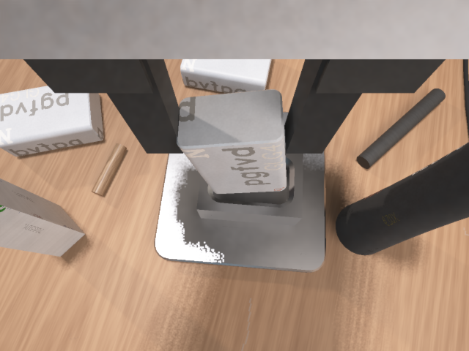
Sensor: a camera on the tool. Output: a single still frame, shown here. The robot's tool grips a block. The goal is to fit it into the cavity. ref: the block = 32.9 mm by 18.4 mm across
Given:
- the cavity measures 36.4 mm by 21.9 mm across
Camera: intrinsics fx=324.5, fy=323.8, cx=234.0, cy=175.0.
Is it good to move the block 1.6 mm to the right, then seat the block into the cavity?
Not yet. Swing the block's back end 10 degrees to the right, pivoting on its tip. Roll it 5 degrees clockwise, as seen from its back end. Then make that move, and slide it straight in.
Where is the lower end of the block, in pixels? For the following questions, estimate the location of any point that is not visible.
[248, 173]
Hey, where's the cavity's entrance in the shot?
[251, 178]
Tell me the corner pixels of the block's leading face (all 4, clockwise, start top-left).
[214, 157], [283, 153], [285, 189], [213, 193]
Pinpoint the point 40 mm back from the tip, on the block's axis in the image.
[233, 132]
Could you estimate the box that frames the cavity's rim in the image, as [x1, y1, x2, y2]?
[210, 154, 290, 204]
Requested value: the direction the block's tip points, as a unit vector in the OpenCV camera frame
[0.16, 0.33, 0.93]
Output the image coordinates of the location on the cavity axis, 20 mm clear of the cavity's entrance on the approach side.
[253, 163]
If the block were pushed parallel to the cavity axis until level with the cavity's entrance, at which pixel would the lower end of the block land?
[248, 179]
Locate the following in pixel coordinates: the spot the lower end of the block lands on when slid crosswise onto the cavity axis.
[252, 172]
